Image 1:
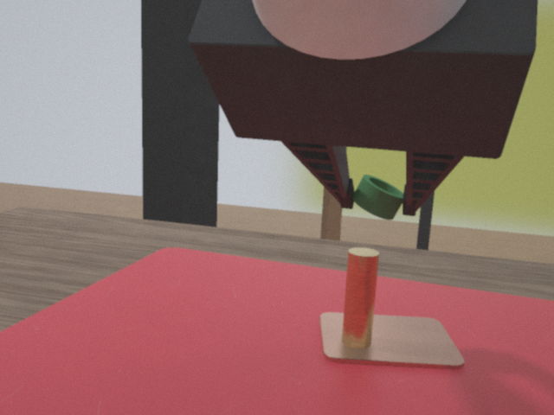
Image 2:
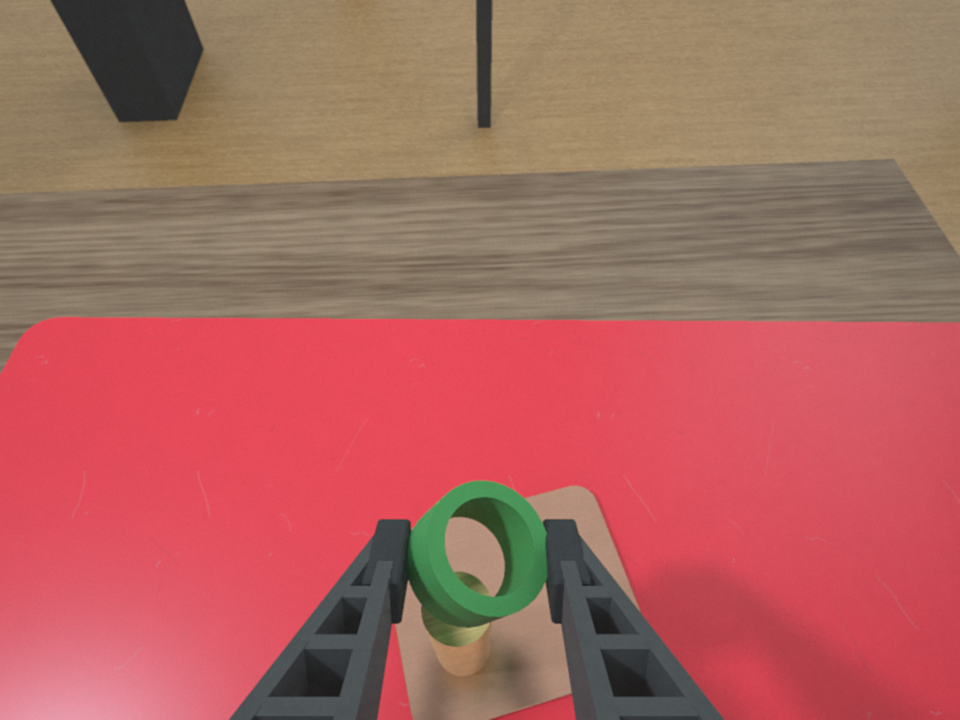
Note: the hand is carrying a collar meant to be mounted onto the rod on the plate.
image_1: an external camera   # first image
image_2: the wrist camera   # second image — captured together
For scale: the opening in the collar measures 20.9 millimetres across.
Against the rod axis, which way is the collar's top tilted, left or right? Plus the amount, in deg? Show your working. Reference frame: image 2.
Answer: Lower end at [463, 561]
10 mm back along its center line: [480, 551]
If it were straight, that would be at [462, 548]
The difference has a component of 18.0 px right
At about 4.55 px/mm, that's 18.0 / 4.55 = 4.0 mm
Its top leans asin(4.0 / 10) = 24° that way, so its lower end points left
Answer: right, 24 degrees
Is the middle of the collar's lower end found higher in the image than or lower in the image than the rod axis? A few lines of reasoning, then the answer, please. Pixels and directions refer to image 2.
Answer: Lower end at [463, 561], rod at [456, 607]
Gap along the axis ≈ 27.5 mm
Pushed straight on, it lands at [466, 590]
Its miss has a component of 17.6 px toward the top of the picture
Scale that way ≈ 3.91 px/mm
Offset = 17.6 / 3.91 = 4.5 mm
Answer: higher
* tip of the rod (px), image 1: [363, 251]
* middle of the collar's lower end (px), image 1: [372, 207]
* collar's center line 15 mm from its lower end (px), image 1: [384, 186]
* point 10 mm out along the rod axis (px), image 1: [365, 236]
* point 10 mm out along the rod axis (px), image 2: [455, 599]
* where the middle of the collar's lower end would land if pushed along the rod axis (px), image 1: [368, 250]
